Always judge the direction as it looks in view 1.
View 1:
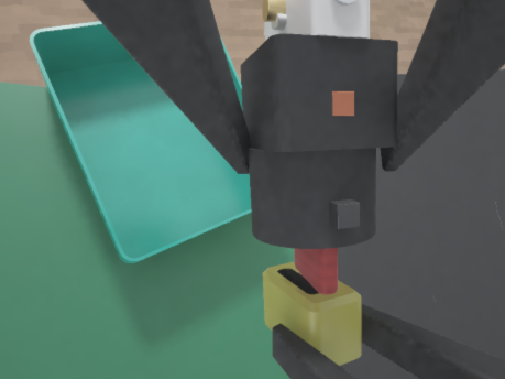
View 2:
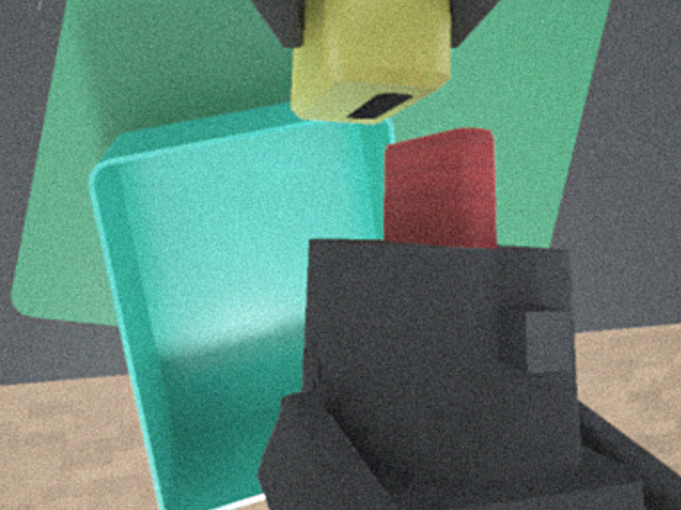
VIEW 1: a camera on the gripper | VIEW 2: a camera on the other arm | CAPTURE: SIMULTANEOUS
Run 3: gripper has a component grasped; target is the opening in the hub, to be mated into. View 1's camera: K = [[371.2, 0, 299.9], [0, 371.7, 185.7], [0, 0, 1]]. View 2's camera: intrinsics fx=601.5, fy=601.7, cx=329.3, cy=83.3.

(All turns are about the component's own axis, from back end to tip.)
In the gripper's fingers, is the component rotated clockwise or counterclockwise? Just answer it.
Counterclockwise
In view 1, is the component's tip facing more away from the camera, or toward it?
Away
